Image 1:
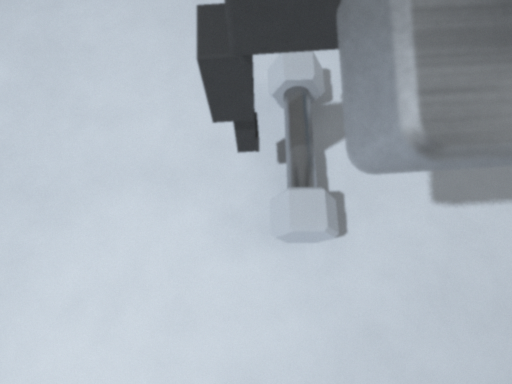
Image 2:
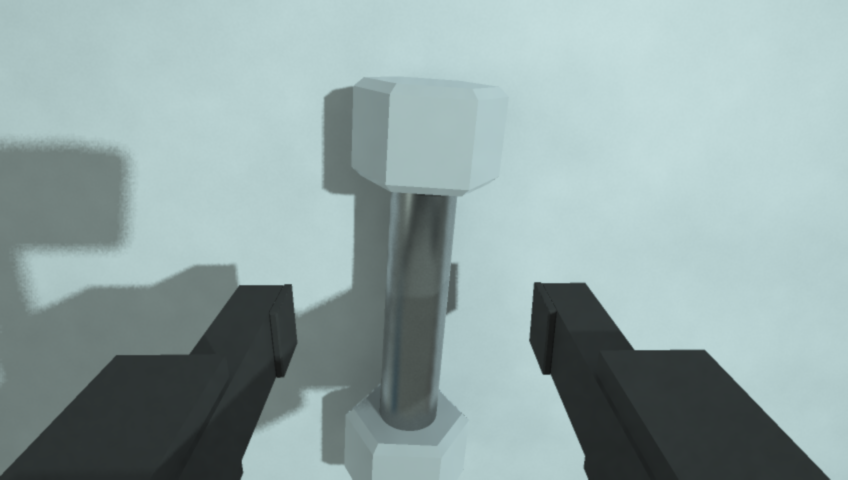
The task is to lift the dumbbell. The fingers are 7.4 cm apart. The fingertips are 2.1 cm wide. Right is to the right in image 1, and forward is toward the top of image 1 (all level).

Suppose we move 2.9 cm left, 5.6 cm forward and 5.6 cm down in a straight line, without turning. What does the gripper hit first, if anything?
The dumbbell
